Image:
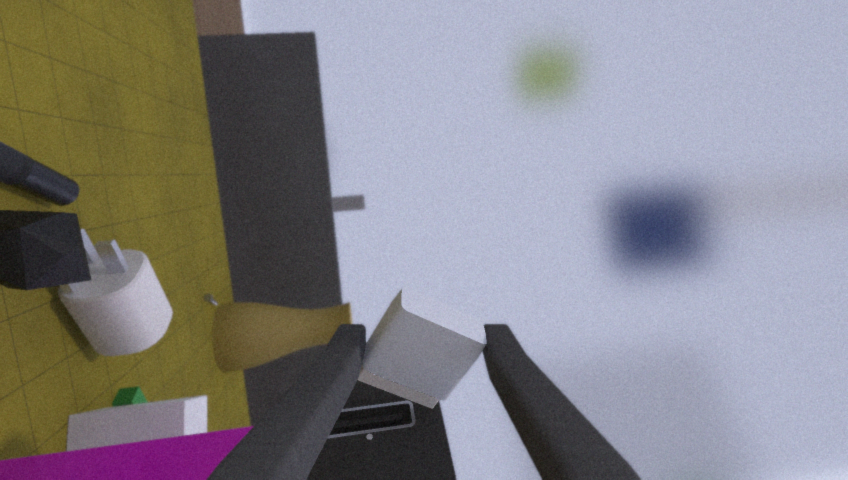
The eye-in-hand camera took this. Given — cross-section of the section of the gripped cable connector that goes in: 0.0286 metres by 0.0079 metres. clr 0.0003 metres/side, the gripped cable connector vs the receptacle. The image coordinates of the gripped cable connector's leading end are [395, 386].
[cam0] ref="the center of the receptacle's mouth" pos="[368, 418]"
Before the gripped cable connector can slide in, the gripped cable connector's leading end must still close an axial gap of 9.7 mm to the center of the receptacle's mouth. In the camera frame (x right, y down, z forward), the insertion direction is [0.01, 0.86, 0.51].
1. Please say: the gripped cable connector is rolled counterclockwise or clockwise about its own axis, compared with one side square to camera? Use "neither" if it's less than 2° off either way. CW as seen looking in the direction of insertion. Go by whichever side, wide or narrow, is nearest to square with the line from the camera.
counterclockwise

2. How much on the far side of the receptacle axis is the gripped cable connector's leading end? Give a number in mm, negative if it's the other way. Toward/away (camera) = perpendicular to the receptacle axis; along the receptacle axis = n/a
3.9

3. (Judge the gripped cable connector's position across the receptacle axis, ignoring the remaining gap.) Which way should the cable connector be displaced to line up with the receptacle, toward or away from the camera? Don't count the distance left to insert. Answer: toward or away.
toward

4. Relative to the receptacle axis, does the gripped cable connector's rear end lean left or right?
right

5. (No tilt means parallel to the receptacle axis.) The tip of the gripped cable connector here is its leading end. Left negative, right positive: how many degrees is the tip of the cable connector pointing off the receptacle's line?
-29.8°

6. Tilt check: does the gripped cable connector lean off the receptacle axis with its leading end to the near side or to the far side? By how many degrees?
near side, 0.6°

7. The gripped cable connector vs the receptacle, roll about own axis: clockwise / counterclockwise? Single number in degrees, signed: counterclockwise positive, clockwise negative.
-8.7

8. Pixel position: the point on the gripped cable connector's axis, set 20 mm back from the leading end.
[423, 345]

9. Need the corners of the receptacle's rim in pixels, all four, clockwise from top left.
[325, 414], [409, 402], [412, 423], [324, 436]

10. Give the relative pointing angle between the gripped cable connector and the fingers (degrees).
80.3°

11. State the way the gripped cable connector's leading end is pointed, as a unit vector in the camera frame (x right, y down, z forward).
[-0.48, 0.79, 0.38]

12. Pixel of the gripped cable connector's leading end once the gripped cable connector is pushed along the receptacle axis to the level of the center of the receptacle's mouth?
[397, 405]
